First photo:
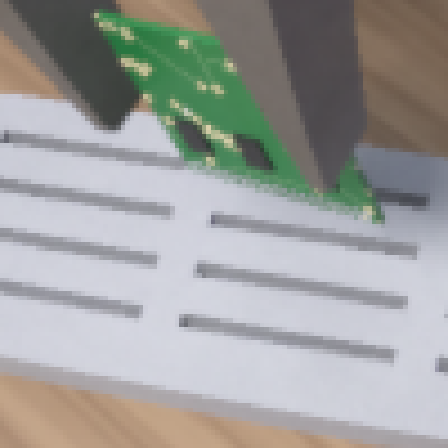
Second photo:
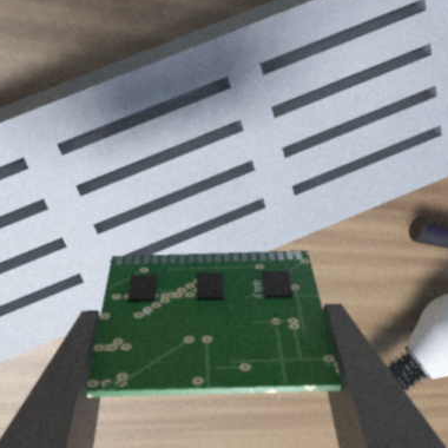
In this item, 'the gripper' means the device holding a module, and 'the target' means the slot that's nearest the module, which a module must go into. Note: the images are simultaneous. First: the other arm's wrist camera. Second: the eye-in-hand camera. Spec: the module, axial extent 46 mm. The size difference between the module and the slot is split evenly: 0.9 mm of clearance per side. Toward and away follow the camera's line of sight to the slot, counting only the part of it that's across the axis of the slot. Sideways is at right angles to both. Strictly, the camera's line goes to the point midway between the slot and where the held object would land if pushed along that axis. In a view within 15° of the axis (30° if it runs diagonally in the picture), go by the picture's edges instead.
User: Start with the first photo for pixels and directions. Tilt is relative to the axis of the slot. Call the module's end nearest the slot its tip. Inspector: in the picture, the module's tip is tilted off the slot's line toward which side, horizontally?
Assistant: Right
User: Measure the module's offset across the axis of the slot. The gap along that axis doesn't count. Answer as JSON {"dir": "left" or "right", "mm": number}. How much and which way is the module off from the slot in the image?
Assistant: {"dir": "right", "mm": 0.9}
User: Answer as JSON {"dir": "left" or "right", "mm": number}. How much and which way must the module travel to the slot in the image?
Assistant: {"dir": "left", "mm": 0.9}
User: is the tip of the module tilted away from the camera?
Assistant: no
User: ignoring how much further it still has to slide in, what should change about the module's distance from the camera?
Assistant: make it closer
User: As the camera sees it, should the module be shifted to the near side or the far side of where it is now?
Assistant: the near side
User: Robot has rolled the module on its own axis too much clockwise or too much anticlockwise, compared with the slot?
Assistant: clockwise
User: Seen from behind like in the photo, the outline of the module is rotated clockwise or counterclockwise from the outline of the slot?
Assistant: clockwise
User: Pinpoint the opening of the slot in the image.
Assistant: (299, 285)
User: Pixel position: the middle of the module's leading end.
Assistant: (284, 194)
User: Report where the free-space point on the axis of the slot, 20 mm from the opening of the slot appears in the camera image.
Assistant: (289, 241)
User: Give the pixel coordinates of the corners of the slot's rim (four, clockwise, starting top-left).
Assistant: (197, 261), (408, 296), (405, 310), (193, 275)
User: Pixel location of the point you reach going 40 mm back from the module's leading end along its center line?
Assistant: (206, 56)
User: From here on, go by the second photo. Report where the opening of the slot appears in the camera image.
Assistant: (175, 197)
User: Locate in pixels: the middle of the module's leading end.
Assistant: (209, 255)
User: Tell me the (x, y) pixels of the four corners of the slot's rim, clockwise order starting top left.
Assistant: (93, 224), (252, 159), (255, 170), (97, 234)
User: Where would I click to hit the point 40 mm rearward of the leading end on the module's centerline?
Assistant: (212, 370)
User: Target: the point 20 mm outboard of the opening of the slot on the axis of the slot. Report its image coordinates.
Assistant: (194, 231)
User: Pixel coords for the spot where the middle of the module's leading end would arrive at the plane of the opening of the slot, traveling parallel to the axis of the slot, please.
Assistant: (173, 191)
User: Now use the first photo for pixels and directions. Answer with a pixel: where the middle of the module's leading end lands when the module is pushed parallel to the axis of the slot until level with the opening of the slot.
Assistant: (302, 278)
